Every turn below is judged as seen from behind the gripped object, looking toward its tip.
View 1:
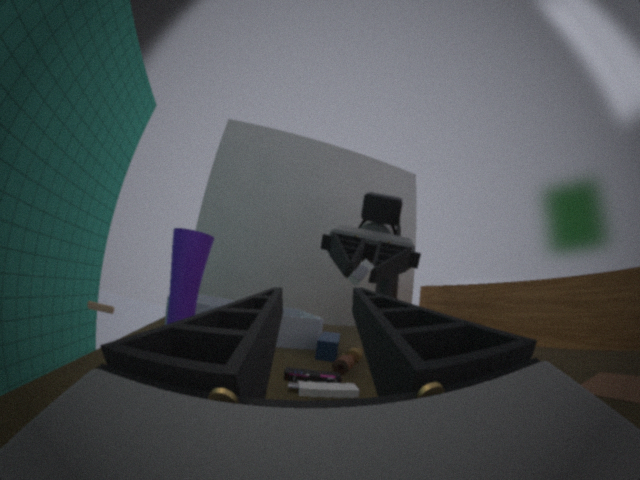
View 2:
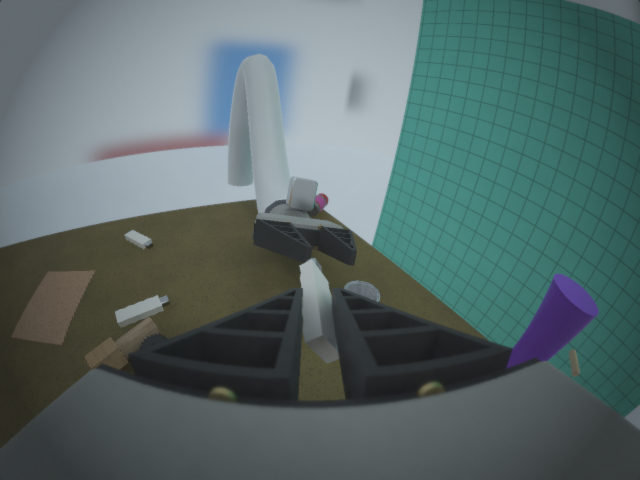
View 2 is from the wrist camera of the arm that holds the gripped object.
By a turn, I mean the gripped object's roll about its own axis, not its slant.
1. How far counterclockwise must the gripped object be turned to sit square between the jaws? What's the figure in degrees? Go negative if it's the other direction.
-31
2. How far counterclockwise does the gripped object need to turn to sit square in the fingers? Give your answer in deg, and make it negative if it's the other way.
-31
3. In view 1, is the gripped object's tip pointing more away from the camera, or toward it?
Toward
